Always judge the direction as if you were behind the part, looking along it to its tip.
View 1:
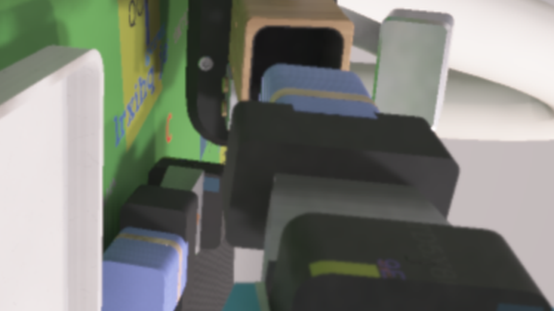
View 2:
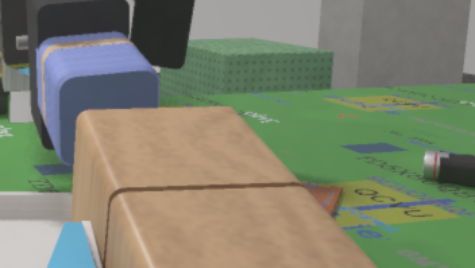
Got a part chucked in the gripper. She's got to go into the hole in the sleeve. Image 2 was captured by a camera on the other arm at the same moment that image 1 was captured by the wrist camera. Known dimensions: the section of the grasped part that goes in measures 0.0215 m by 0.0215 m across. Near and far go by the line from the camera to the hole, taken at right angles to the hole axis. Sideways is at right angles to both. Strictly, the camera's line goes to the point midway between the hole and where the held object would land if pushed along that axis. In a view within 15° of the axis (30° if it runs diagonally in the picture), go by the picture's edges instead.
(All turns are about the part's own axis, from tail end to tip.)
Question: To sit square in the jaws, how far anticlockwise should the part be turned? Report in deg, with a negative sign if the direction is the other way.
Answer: 4
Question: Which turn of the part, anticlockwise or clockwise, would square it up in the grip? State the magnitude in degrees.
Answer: anticlockwise, 4 degrees
